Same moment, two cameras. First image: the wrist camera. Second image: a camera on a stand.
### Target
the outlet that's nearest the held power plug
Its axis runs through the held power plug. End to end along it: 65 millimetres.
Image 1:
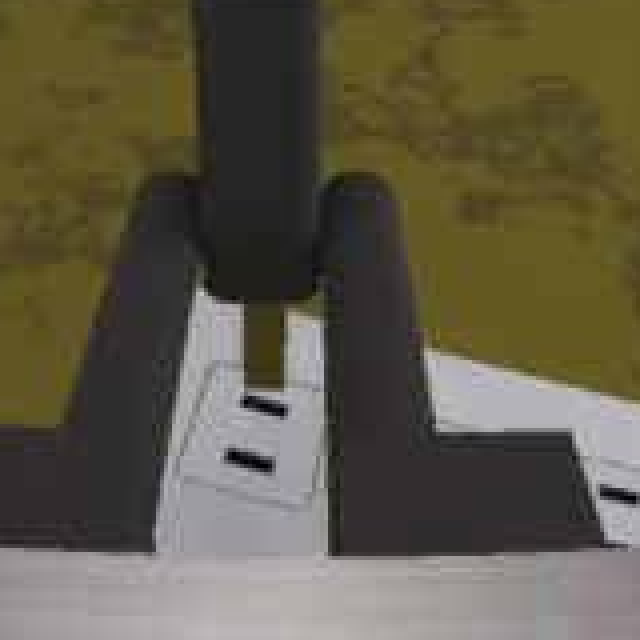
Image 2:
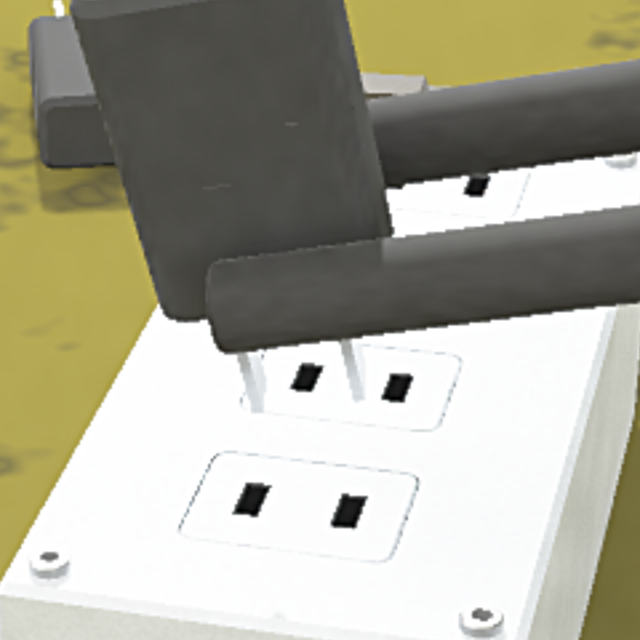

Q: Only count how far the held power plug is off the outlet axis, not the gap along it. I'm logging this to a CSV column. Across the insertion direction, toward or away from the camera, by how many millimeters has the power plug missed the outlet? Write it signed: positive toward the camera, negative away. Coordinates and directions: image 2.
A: 2
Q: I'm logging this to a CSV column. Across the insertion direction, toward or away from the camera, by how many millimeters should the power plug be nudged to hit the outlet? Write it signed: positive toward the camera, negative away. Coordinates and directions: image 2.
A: -2
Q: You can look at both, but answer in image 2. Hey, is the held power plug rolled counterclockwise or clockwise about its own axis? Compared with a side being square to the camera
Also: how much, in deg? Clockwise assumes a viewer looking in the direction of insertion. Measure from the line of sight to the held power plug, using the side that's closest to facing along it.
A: 12° clockwise
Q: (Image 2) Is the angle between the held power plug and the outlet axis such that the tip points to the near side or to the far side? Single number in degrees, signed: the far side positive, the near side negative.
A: 11
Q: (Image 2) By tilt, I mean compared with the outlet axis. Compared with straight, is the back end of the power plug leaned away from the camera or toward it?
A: Toward the camera
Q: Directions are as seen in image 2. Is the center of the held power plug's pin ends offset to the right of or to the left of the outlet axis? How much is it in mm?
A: 1 mm right
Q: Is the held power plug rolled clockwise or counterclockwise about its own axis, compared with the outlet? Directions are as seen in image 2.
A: Counterclockwise
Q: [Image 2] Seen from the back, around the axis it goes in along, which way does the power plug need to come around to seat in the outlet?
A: Clockwise
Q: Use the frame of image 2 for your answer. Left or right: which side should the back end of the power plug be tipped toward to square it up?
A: Right
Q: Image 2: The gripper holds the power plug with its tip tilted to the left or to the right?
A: The tip is tilted to the right.
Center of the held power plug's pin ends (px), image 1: [266, 365]
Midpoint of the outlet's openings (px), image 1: [257, 432]
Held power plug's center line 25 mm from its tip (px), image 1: [263, 221]
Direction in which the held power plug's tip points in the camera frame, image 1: [0.00, 0.90, 0.43]
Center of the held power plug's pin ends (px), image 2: [310, 393]
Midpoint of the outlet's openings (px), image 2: [300, 505]
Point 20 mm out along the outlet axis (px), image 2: [302, 369]
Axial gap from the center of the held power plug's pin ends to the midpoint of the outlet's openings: 18 mm
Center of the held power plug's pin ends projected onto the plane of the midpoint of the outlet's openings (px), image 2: [308, 513]
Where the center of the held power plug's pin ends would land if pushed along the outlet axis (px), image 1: [246, 436]
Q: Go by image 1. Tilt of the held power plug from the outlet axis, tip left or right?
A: Right
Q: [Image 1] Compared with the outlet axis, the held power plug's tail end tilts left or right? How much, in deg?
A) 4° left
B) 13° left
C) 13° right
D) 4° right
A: B
